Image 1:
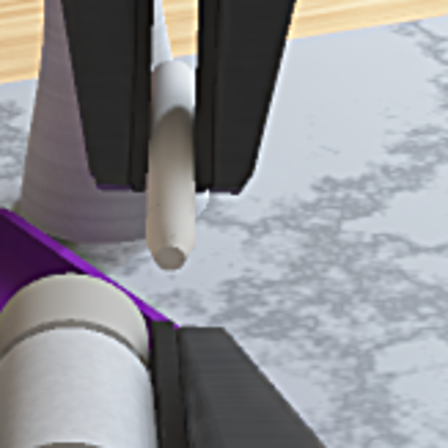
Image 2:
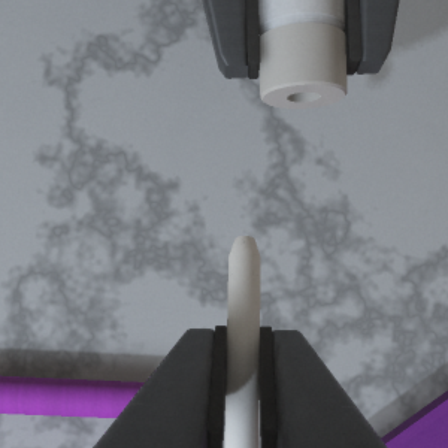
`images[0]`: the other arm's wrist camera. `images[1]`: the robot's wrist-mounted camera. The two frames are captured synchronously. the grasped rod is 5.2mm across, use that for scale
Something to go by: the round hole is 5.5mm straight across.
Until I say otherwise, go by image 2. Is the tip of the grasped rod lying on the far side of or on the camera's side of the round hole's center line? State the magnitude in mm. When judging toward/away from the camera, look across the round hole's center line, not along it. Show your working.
Image 2: tip at [244, 239], round hole at [303, 97]
Image 1: tip at [170, 258], round hole at [70, 342]
Let g be the gap along the axis, d the offset away from image 2's camera, and s the offset to the right in image 2
s ≈ -10.4 mm
In image 2 it looks 21.8 mm out along the axis: 0.96 g + 0.28 d + 0.01 s = 21.8
In image 1 it looks 8.8 mm out along the axis: 0.46 g - 0.89 d + 0.04 s = 8.8
Solving: g = 22.5 mm, d = 1.2 mm
So: 1.2 mm to the far side
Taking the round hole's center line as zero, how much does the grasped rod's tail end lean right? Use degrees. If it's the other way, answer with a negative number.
-2
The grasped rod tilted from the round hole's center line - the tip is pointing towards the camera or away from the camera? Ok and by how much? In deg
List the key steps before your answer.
If it were straight, the grasped rod would be seen about 83° from end-on
It's seen about 69° from end-on
Its tail end leans 83 - 69 = 14° towards the camera, so its tip points away from the camera
So: 14 deg away
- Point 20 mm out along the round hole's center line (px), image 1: [71, 253]
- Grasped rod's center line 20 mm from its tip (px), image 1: [171, 150]
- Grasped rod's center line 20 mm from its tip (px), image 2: [243, 359]
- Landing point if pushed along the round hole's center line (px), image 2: [240, 102]
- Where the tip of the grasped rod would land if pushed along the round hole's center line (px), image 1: [183, 359]
